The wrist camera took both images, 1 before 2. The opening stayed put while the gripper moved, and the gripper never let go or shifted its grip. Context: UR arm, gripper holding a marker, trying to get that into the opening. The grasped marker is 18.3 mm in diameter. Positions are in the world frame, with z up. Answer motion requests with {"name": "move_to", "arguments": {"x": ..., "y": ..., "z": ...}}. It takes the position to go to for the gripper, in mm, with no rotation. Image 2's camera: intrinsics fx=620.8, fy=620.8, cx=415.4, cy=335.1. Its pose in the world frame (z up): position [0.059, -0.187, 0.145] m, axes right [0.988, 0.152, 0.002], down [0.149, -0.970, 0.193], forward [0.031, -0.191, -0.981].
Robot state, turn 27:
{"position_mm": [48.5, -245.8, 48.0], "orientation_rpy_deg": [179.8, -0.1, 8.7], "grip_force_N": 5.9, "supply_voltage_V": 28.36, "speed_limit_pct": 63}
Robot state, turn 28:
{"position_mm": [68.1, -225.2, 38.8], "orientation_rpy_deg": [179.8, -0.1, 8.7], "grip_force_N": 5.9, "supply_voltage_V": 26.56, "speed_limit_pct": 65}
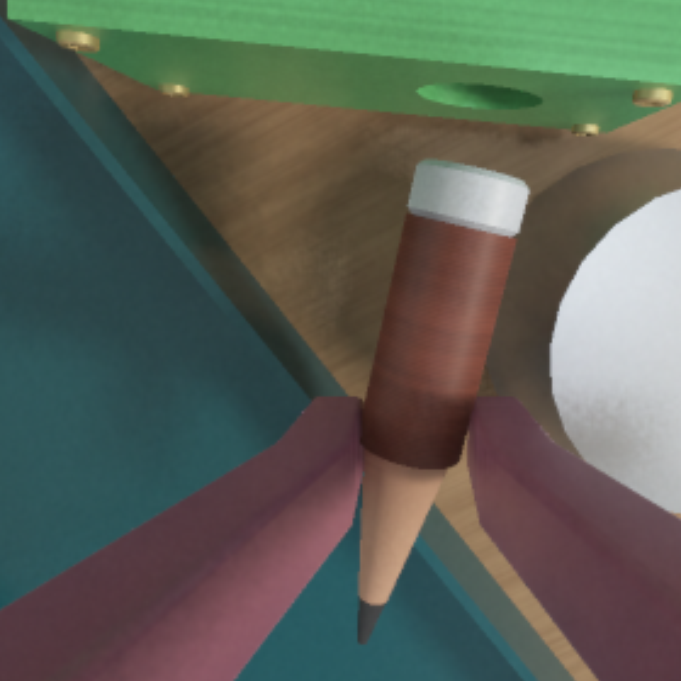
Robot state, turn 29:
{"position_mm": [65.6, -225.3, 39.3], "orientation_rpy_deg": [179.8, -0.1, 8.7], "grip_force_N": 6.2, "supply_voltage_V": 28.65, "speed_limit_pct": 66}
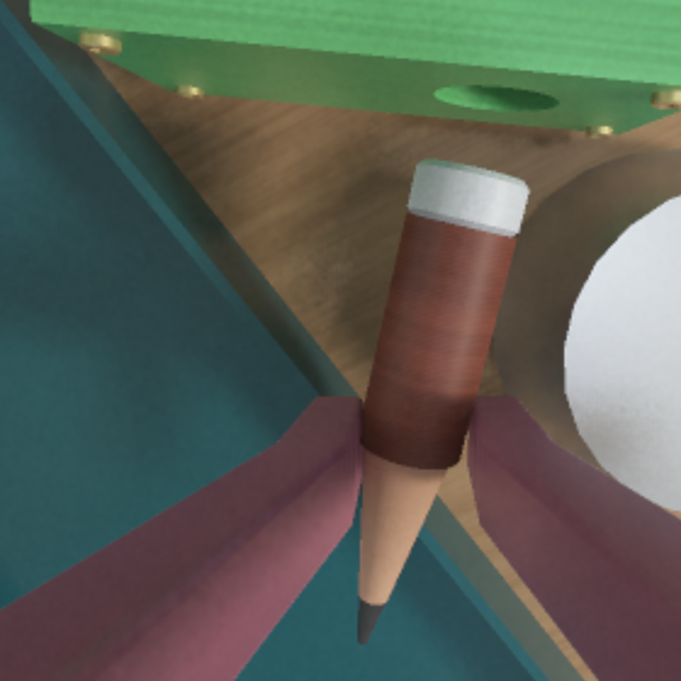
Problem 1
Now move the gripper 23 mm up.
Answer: {"name": "move_to", "arguments": {"x": 65.6, "y": -225.3, "z": 62.3}}
